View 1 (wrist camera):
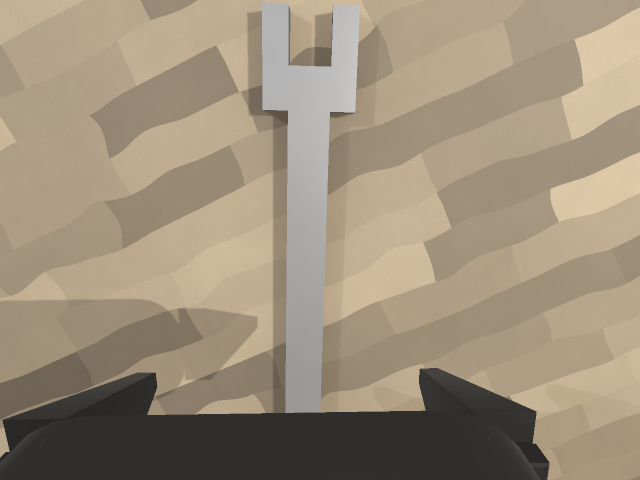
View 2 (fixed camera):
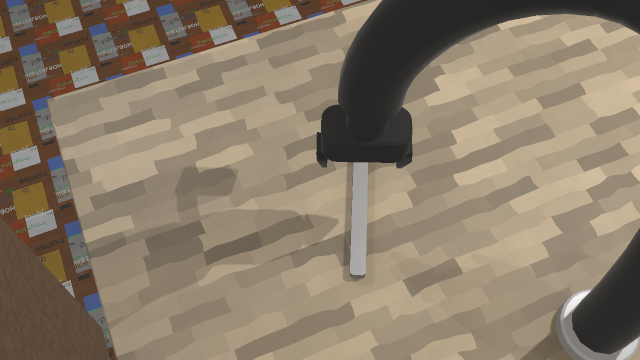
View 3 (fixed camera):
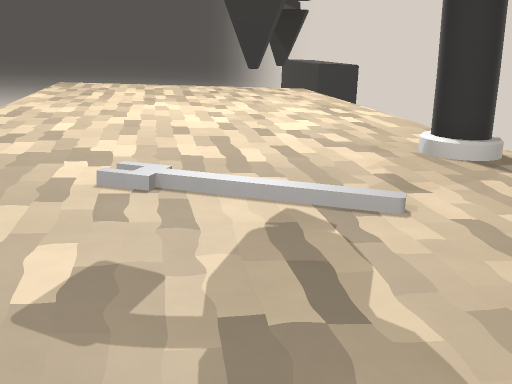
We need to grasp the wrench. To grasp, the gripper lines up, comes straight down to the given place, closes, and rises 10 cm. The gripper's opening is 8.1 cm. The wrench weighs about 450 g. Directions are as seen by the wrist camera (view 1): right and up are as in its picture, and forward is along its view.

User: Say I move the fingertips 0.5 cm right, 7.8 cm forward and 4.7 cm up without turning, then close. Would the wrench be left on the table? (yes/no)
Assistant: no
